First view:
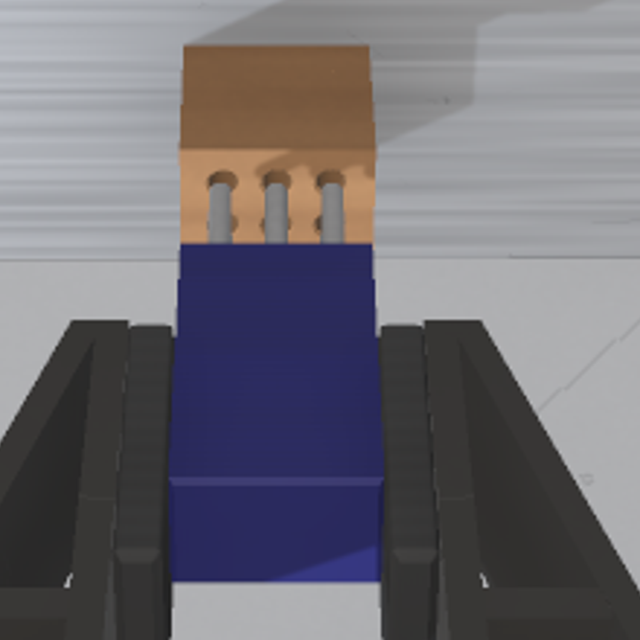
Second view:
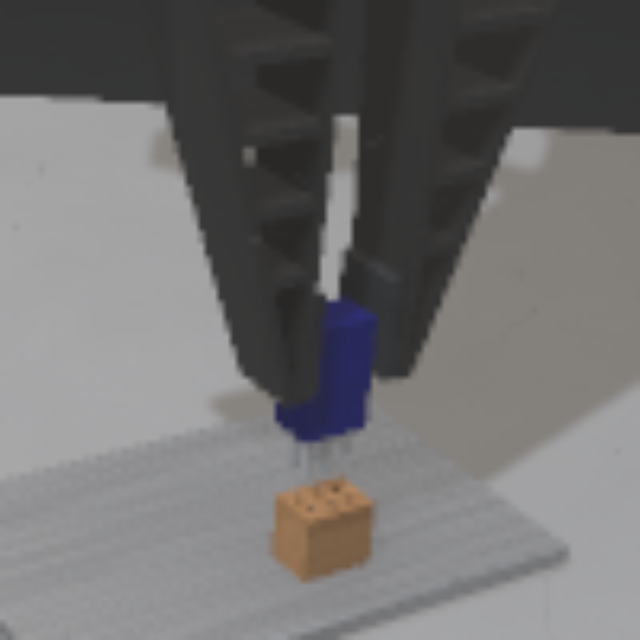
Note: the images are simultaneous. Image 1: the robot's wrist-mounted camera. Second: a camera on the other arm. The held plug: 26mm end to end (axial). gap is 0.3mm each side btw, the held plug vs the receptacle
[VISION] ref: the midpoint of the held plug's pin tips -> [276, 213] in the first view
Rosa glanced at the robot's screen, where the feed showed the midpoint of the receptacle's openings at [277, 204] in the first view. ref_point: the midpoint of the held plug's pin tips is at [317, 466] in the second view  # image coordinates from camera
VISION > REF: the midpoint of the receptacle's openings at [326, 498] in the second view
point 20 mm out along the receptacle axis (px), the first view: [280, 428]
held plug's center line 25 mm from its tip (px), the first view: [276, 514]
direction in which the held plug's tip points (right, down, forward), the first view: [0.00, -0.50, 0.87]
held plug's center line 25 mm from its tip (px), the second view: [329, 322]
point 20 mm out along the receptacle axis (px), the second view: [337, 385]
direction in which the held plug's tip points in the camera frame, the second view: [-0.03, 0.85, 0.53]
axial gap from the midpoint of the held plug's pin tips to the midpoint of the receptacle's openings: 4.4 mm
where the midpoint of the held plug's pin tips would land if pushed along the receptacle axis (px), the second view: [314, 490]
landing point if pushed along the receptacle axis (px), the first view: [275, 168]

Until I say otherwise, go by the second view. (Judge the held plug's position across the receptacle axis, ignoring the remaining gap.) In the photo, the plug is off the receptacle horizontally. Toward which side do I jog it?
The right side

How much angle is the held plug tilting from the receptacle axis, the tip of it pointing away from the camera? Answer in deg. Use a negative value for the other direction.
0

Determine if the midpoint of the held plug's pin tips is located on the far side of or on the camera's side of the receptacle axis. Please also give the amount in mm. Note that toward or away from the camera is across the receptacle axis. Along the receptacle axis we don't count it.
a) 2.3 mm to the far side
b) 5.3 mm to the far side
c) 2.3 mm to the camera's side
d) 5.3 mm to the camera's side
a

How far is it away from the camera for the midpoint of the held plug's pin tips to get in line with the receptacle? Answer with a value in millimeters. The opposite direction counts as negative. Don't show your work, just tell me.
-2.3

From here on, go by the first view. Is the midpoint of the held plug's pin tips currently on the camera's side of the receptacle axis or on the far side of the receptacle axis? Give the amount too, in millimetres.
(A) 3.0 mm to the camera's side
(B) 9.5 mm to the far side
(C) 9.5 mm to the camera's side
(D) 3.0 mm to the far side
A

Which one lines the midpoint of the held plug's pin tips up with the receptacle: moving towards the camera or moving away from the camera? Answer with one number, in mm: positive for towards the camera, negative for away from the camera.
-3.0
